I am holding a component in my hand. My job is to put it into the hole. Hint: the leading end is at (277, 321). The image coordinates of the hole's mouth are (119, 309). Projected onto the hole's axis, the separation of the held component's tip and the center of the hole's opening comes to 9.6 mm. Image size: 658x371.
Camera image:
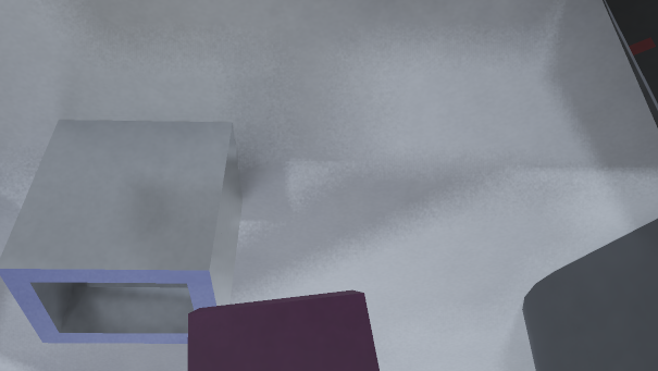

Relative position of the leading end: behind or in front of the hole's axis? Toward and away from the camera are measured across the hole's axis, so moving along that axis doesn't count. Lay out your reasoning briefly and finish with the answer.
Leading end at (277, 321), hole at (119, 309)
Gap along the axis ≈ 9.6 mm
Pushed straight in, it lands at (283, 239)
Its miss has a component of 87.9 px toward the viewer
Scale that way ≈ 4.27 px/mm
Offset = 87.9 / 4.27 = 20.6 mm
Answer: in front
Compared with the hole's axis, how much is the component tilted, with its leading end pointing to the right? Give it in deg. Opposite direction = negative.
-8
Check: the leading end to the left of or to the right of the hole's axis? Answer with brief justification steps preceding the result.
Leading end at (277, 321), hole at (119, 309)
Gap along the axis ≈ 9.6 mm
Pushed straight in, it lands at (283, 239)
Its miss has a component of 149.1 px to the right
Scale that way ≈ 8.45 px/mm
Offset = 149.1 / 8.45 = 17.6 mm
Answer: right
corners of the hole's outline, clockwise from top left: (29, 282), (186, 283), (200, 333), (59, 332)
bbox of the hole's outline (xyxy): [29, 282, 200, 333]
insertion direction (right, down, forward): [-0.01, -0.68, 0.73]
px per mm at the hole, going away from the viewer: 3.7
